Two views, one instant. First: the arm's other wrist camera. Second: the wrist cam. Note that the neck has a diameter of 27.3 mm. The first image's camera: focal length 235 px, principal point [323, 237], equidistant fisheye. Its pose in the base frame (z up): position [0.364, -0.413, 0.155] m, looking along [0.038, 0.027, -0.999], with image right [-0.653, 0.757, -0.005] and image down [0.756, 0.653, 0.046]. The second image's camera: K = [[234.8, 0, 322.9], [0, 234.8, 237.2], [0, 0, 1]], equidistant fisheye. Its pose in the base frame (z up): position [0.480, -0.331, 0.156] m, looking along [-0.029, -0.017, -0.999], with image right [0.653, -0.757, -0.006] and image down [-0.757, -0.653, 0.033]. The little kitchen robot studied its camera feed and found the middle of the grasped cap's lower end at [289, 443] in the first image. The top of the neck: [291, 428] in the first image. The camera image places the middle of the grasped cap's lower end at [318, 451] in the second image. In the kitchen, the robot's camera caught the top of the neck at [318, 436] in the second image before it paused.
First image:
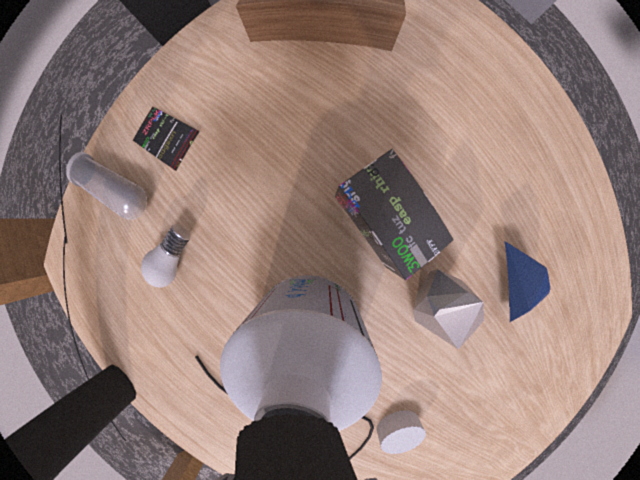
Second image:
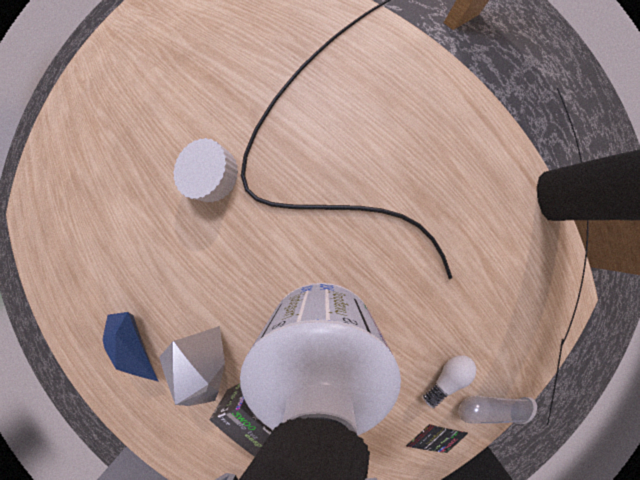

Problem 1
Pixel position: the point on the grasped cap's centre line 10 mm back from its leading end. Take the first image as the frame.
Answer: [292, 467]

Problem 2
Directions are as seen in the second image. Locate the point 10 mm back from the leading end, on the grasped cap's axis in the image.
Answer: [310, 472]

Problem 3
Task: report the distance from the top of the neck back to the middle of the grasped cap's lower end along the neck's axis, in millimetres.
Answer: 7

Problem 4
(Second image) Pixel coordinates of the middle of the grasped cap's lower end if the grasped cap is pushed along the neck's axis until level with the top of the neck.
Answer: [318, 436]

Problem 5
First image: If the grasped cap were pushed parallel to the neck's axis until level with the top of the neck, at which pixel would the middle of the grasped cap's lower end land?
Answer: [291, 428]

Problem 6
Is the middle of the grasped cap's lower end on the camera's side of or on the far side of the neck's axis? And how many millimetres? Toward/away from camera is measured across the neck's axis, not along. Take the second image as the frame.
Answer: 0 mm

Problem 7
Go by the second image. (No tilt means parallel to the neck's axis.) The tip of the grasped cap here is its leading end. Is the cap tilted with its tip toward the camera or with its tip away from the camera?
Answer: It's tilted 4° with its tip away from the camera.

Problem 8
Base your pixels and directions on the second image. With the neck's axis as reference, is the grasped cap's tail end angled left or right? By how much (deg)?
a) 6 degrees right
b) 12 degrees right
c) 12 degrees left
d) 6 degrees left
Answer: c

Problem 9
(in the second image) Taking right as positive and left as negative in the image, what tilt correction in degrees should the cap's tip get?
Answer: -12°
